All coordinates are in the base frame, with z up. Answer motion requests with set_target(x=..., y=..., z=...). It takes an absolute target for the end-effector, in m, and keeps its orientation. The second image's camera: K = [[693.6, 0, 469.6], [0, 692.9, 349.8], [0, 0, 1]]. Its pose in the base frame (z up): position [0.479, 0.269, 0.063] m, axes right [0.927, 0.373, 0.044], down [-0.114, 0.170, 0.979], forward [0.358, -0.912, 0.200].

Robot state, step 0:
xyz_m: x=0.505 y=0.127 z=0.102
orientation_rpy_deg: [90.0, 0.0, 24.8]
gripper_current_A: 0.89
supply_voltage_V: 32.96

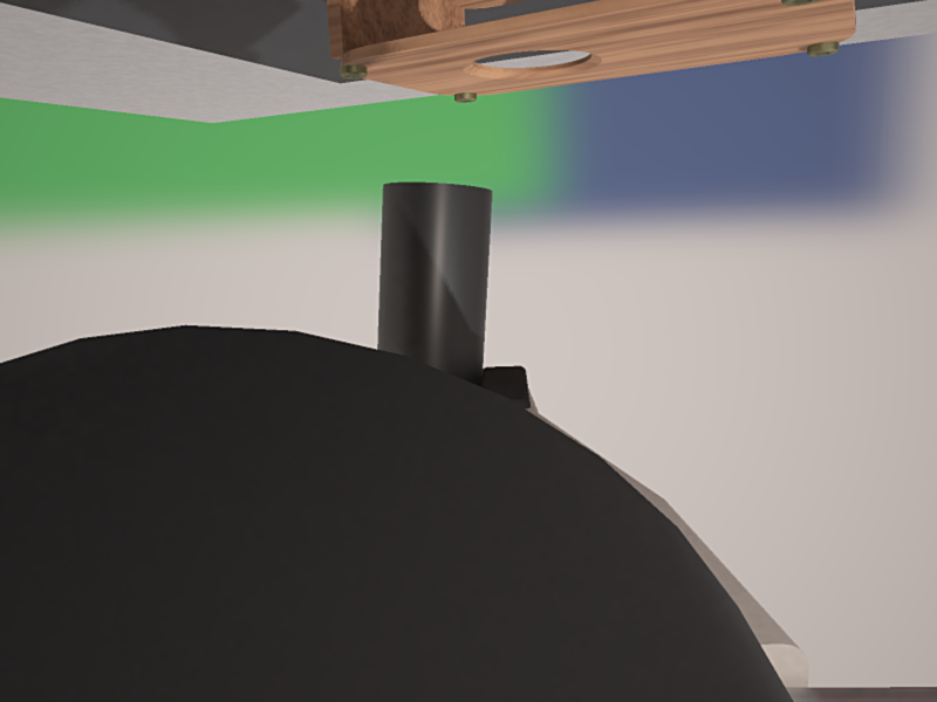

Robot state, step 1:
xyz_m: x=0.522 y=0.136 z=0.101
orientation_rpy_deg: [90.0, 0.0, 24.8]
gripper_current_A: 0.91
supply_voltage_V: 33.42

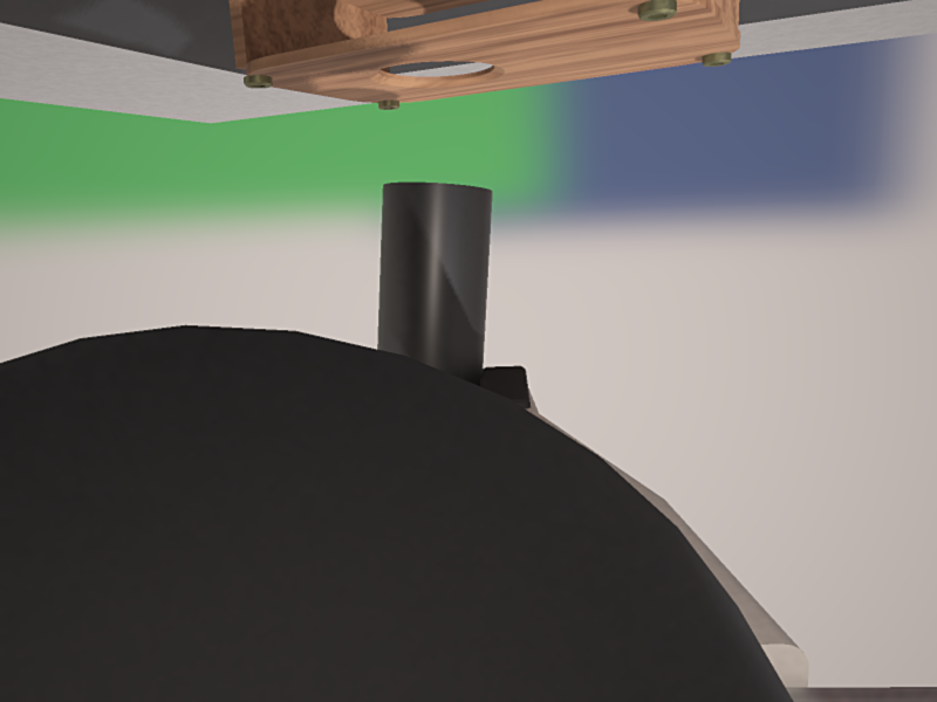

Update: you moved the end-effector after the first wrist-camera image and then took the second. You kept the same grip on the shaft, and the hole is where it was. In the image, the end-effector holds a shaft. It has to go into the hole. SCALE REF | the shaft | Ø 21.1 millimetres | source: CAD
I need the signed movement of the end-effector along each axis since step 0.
x=0.017 y=0.009 z=-0.001
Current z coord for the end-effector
0.101 m
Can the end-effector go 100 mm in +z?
set_target(x=0.522, y=0.136, z=0.201)
